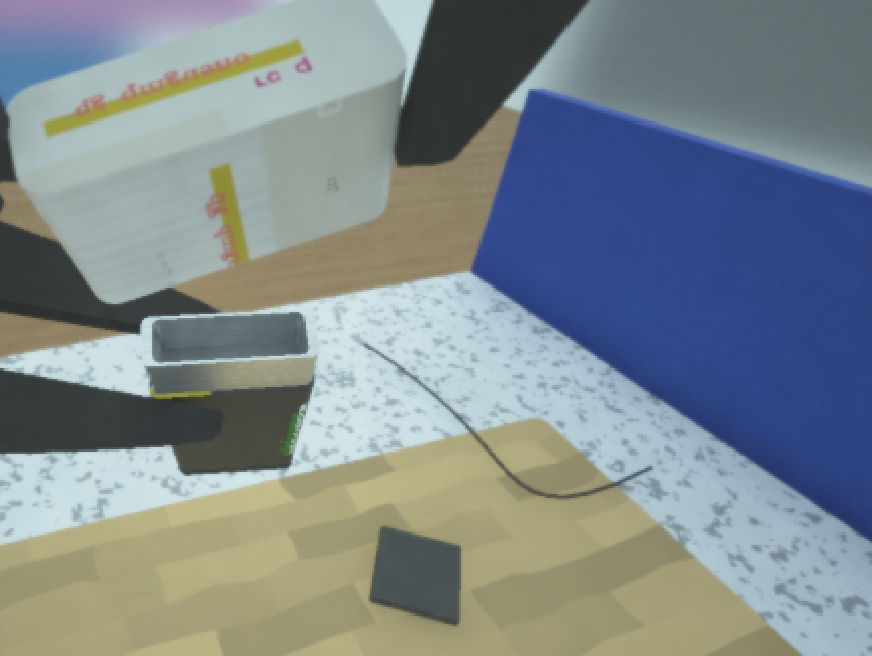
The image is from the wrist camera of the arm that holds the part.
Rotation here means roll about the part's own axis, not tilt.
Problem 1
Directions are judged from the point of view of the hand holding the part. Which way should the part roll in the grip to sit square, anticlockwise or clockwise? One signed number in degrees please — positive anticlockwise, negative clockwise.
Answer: -13
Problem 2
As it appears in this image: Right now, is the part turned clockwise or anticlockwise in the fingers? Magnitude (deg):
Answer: 13° anticlockwise
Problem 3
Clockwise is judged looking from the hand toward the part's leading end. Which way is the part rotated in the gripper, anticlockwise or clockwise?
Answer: anticlockwise
